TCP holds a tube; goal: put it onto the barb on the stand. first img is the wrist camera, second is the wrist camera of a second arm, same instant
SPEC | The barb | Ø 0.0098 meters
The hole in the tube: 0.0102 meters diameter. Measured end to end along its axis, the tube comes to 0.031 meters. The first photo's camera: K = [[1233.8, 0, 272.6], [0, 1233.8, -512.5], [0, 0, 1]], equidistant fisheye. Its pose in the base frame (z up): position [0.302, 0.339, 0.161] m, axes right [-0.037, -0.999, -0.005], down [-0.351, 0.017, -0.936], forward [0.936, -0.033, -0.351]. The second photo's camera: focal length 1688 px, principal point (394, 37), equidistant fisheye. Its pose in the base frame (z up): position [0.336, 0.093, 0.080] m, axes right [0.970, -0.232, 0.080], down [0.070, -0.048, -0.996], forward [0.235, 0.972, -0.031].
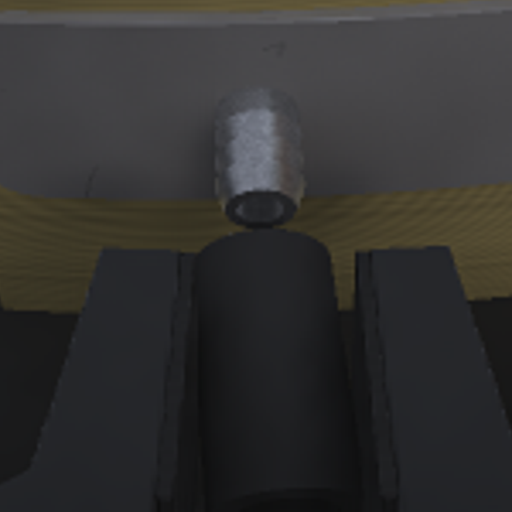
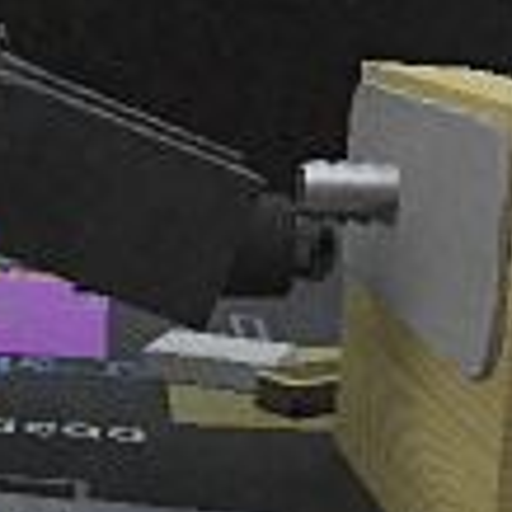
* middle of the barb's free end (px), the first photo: (260, 209)
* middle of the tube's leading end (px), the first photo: (261, 263)
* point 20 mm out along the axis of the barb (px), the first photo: (267, 367)
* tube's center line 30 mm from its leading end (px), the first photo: (286, 503)
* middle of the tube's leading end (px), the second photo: (286, 247)
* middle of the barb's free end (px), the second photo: (300, 190)
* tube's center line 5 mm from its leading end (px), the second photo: (253, 246)
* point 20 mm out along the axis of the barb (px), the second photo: (166, 182)
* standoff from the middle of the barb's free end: 1.5 mm
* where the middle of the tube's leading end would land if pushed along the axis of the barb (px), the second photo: (296, 247)
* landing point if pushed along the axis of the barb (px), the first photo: (261, 253)
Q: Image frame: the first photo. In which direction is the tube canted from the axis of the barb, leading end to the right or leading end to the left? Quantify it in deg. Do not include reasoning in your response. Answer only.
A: left, 3°
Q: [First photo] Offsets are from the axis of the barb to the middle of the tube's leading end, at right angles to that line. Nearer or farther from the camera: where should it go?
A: nearer
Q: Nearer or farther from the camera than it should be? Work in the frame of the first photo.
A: farther
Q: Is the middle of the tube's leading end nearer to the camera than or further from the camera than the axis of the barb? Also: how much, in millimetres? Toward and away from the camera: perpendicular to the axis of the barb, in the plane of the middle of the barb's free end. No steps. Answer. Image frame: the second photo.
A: further, 1.3 mm
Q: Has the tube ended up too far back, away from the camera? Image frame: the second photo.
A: Yes
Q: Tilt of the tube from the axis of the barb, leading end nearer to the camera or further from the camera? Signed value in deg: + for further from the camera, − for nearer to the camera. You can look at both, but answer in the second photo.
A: 2
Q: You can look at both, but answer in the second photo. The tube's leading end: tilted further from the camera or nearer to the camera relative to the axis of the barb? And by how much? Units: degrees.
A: further, 2°
